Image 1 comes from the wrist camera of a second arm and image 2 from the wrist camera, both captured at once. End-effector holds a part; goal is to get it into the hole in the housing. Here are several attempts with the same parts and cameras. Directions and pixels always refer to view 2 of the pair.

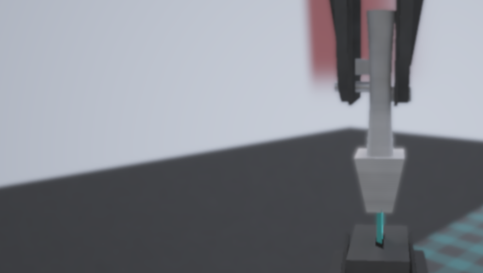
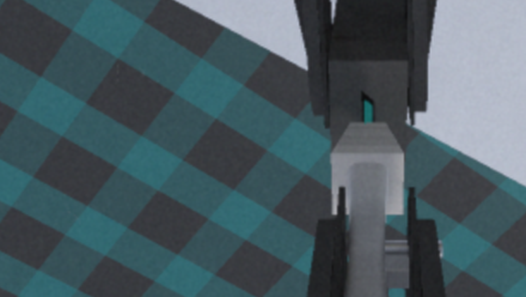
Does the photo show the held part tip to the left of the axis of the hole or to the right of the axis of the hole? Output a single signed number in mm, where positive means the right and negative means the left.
0
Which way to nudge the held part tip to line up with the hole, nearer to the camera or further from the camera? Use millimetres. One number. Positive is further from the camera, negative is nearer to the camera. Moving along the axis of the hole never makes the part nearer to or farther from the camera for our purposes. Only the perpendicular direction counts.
0
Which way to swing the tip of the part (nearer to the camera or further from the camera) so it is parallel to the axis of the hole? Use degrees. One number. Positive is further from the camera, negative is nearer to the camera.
-0.2
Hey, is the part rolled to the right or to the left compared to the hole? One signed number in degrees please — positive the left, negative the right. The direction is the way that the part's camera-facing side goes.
0.0
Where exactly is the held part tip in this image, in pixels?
(368, 115)
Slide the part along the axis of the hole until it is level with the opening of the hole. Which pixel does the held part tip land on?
(368, 112)

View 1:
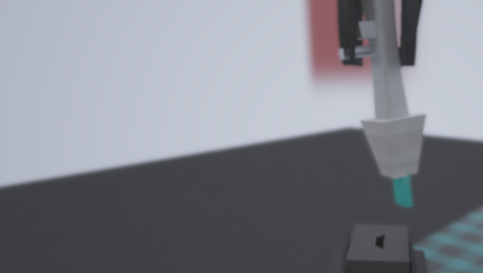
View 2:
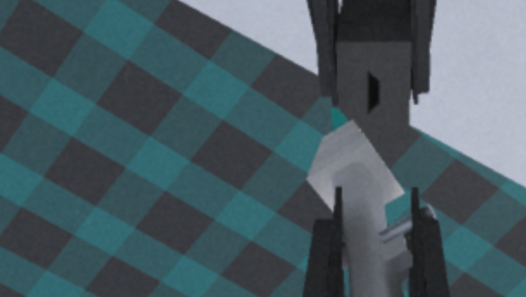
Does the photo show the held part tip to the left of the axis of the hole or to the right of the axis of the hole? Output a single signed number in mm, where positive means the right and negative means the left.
-5
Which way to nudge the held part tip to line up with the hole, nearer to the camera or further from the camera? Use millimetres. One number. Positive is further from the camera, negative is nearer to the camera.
-1
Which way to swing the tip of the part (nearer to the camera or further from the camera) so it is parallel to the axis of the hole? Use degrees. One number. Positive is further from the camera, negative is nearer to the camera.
-0.5
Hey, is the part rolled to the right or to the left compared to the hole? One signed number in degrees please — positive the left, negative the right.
31.3
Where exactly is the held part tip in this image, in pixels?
(343, 119)
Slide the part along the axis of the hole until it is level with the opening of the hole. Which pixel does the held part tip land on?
(345, 94)

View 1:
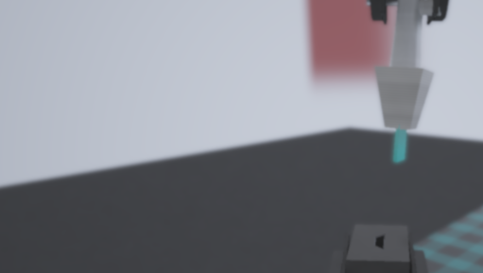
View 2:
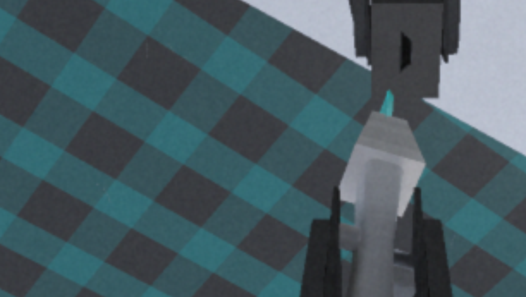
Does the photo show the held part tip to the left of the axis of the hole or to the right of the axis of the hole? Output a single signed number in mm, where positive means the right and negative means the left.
-4
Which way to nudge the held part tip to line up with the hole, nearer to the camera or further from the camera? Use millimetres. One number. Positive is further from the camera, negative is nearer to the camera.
0
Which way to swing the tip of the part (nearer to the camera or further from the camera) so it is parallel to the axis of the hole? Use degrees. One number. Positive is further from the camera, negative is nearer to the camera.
4.4
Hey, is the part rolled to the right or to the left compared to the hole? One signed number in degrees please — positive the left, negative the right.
-17.3
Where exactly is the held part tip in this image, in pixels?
(386, 104)
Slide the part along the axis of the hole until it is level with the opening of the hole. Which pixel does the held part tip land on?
(385, 55)

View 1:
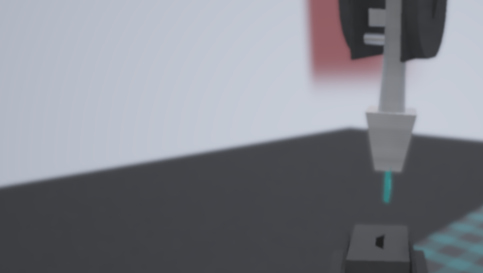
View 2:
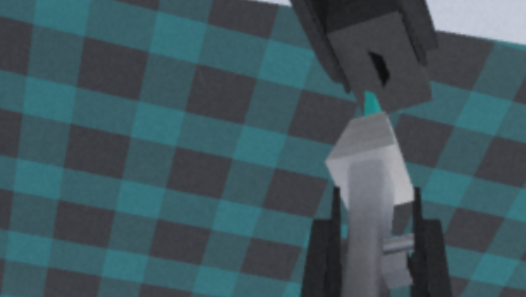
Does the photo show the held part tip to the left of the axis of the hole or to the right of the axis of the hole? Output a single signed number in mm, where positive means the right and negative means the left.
-1
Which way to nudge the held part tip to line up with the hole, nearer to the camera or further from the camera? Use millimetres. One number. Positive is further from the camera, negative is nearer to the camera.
0
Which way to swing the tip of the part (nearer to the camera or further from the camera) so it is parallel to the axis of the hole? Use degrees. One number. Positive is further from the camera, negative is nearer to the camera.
-1.5
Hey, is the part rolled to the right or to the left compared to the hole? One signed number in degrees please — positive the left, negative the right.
-1.4
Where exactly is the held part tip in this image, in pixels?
(375, 104)
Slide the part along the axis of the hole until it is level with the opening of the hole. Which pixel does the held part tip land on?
(373, 70)
